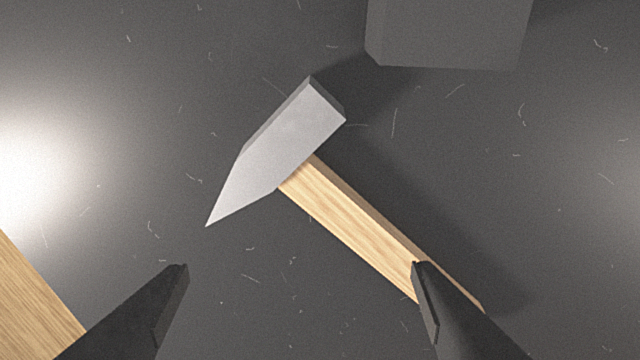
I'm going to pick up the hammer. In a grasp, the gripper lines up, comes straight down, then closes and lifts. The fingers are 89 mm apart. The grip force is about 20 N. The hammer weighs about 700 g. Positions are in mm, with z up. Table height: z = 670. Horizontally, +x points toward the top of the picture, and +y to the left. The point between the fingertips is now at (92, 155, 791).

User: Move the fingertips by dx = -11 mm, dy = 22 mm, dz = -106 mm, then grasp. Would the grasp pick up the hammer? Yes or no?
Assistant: No

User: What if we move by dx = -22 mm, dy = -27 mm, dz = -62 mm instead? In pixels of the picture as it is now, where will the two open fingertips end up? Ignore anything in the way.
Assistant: (274, 232) and (429, 230)

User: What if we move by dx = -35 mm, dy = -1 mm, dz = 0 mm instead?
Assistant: (203, 335) and (404, 333)

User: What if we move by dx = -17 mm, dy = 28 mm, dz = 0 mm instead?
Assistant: (127, 303) and (339, 301)
